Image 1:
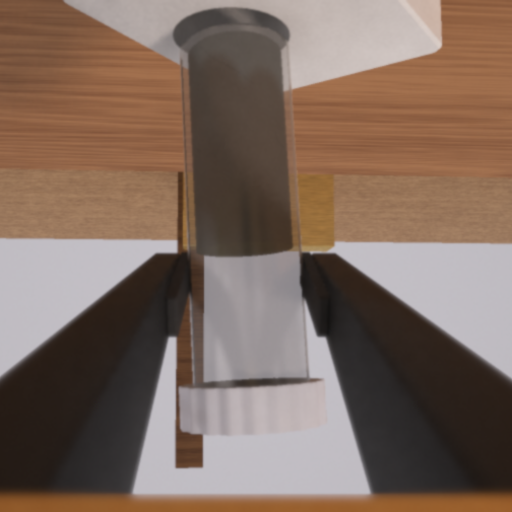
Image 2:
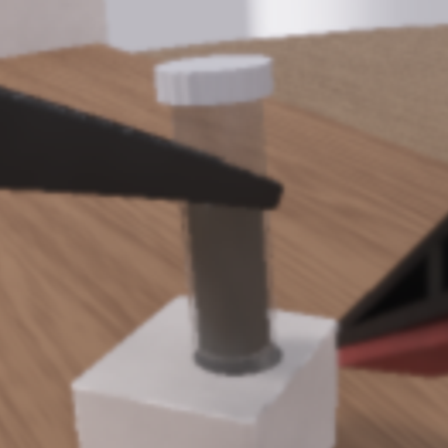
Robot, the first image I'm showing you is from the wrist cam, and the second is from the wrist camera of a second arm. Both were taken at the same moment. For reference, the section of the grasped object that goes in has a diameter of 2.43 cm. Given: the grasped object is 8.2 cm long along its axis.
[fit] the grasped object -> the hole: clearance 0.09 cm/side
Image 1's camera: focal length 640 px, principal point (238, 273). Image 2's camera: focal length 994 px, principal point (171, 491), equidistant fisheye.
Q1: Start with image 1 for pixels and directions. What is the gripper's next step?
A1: Swing the grasped object's rear end 2.9° left, pivoting on its tip. Then guide it straight in.
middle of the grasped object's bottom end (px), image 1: (234, 47)
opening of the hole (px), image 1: (231, 37)
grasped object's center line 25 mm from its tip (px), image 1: (239, 157)
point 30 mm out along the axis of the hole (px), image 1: (231, 168)
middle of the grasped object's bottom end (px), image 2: (234, 346)
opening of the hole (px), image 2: (237, 355)
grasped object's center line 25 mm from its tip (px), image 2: (229, 265)
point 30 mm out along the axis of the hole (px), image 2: (234, 259)
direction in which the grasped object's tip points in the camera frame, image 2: [0.09, 0.84, 0.53]
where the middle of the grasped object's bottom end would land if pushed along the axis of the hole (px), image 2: (235, 354)
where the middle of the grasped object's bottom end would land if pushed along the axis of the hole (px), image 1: (234, 36)
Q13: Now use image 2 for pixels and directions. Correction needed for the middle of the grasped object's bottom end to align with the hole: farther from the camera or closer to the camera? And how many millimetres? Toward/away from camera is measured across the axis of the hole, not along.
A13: 0.3 mm closer
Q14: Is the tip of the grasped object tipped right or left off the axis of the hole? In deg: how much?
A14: 1.8° right
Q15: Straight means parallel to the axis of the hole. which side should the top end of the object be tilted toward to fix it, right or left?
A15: right
